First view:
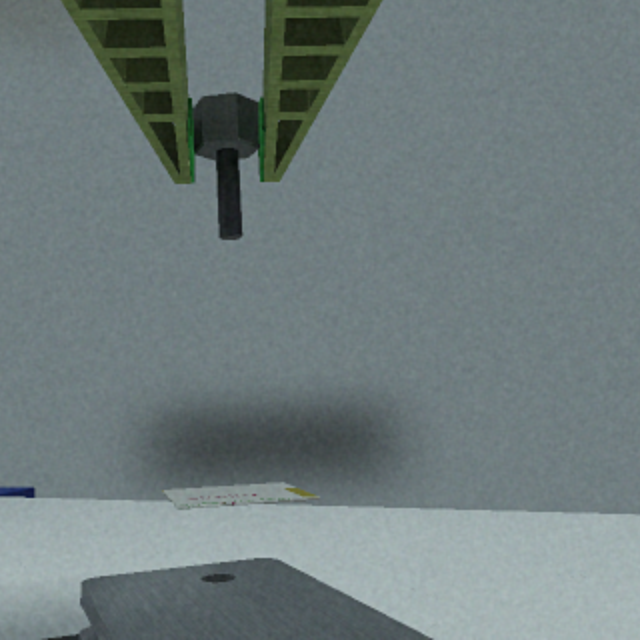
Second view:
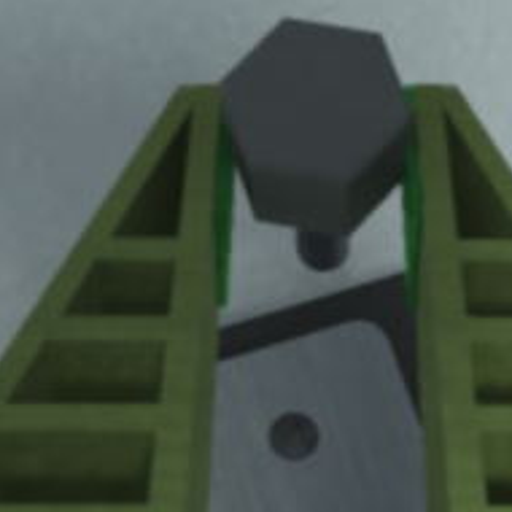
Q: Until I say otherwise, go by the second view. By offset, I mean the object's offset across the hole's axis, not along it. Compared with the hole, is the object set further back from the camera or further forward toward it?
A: Further forward
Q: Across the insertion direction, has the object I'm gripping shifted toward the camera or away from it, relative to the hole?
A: It has shifted toward the camera.
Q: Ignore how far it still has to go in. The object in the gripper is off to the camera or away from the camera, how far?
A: To the camera, 1.2 mm.
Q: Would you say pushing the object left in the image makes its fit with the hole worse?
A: No
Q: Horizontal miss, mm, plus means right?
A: 3.8 mm
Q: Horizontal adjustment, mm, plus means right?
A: -3.8 mm
